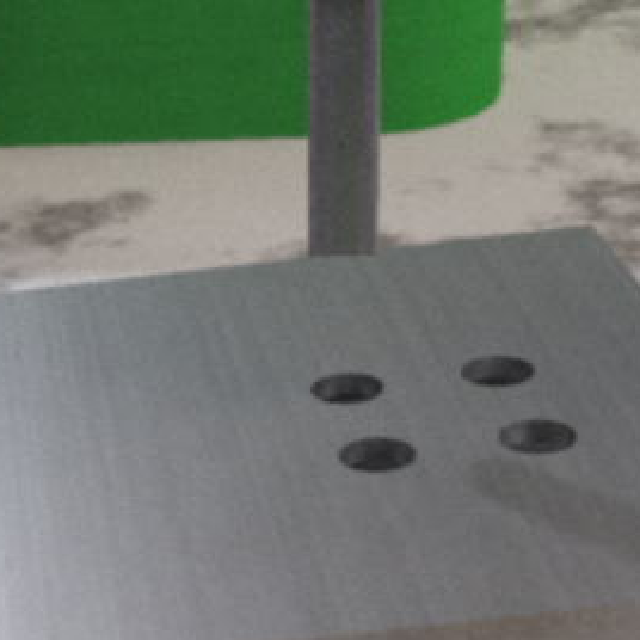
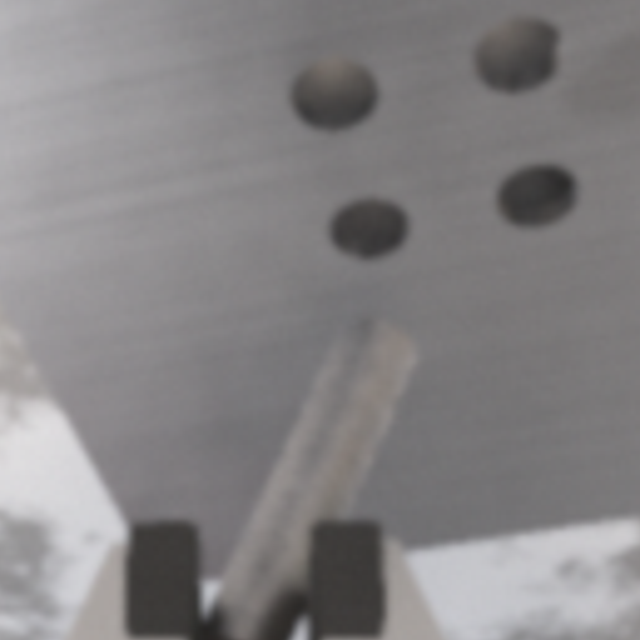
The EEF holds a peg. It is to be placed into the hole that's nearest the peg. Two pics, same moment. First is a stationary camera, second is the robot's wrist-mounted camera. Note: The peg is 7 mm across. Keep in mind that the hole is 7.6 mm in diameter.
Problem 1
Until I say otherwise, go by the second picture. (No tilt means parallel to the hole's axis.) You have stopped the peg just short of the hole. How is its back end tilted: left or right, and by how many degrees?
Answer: Left, 21.3°

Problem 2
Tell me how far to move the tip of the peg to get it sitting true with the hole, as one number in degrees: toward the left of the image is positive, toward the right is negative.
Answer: 21.3°

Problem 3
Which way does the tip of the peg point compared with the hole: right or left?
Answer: Right
